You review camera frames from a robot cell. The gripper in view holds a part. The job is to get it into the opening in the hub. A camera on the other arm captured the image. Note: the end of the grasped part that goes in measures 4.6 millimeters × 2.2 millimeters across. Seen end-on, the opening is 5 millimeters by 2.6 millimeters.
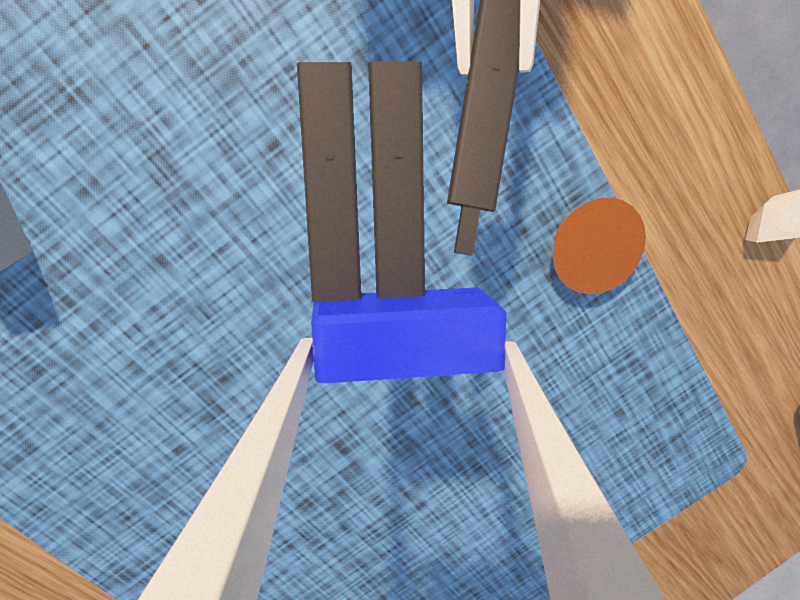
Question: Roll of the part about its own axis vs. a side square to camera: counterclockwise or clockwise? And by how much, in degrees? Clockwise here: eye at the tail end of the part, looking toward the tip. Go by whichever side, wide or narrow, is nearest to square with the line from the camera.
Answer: Counterclockwise, 13°
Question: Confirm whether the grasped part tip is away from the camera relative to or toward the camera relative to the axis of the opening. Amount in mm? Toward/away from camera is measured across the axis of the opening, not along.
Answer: 0.0 mm
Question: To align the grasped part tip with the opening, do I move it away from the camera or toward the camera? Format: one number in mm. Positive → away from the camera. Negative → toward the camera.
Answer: 0.0
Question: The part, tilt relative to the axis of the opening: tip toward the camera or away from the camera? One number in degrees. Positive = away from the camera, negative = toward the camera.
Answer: -14
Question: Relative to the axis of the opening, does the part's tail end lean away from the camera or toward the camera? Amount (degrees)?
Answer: Away, 14°
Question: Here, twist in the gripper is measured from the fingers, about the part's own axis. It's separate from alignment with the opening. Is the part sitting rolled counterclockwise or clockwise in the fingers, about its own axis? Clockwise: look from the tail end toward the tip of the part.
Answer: Counterclockwise
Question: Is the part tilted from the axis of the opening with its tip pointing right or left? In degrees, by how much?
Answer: Left, 9°
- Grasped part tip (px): [463, 254]
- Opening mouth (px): [463, 292]
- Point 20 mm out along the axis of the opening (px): [463, 216]
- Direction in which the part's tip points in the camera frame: [-0.16, 0.99, 0.02]
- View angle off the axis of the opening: 77°
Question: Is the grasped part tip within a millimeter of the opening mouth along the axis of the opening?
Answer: No
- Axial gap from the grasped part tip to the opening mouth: 10.3 mm
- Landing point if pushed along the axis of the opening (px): [463, 292]
